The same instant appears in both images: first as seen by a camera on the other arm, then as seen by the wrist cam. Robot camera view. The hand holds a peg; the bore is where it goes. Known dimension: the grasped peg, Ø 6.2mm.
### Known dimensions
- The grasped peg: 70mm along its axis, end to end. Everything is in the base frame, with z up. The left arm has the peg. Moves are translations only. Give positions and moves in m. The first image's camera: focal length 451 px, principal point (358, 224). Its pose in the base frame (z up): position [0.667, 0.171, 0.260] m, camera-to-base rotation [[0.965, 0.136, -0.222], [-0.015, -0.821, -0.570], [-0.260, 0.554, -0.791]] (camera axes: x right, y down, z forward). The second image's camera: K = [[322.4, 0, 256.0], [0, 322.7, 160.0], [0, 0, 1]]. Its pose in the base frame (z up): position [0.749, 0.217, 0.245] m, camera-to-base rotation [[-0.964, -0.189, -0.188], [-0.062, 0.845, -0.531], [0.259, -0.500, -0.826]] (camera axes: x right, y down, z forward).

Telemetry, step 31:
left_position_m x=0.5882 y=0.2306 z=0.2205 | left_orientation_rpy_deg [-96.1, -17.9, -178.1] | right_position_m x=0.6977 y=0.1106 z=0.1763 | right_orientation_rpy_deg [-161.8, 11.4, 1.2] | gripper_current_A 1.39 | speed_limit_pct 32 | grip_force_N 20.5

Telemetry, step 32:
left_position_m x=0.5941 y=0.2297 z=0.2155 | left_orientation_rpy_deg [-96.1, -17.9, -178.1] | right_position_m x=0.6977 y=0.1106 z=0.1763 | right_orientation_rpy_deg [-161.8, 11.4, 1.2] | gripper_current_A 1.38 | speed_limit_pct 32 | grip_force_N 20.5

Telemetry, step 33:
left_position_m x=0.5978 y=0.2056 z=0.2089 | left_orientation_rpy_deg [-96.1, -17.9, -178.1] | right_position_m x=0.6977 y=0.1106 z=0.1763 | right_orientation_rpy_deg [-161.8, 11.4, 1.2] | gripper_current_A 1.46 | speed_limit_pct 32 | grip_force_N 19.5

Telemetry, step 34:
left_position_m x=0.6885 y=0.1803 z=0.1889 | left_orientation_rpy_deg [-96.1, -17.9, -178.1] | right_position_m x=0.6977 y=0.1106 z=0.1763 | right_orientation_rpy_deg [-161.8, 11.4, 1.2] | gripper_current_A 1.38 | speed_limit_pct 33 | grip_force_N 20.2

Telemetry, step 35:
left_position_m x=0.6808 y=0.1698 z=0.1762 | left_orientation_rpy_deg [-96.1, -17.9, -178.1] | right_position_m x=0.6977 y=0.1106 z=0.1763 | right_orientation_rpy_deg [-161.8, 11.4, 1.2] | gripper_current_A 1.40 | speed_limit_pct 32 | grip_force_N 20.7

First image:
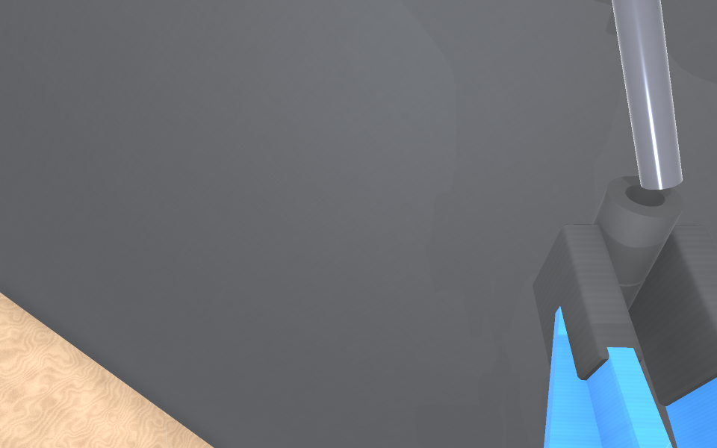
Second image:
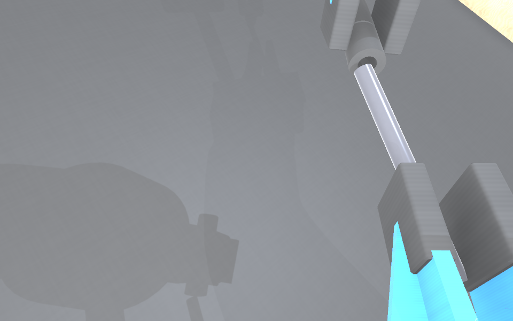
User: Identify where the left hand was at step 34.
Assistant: x=0.6885 y=0.1803 z=0.1889
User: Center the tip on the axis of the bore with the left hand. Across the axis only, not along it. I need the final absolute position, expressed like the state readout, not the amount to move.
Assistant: x=0.6790 y=0.1697 z=0.1768
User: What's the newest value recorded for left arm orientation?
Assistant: [-96.1, -17.9, -178.1]
